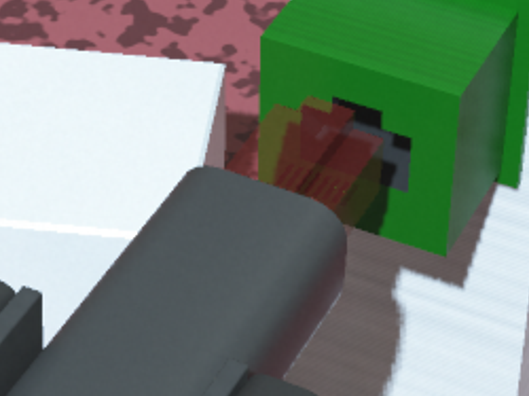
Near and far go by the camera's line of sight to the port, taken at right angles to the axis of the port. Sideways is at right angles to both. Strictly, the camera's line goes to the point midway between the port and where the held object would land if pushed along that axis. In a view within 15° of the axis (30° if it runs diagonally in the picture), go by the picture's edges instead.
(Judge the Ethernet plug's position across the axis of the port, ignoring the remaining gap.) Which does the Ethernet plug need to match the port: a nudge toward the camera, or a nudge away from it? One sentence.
It needs a nudge away from the camera.

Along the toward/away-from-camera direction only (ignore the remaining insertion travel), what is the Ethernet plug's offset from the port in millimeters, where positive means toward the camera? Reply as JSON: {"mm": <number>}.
{"mm": 3.6}

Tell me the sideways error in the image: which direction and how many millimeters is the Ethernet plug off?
Left, 2.3 mm

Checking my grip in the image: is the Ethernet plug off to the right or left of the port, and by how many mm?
Left, 2.3 mm
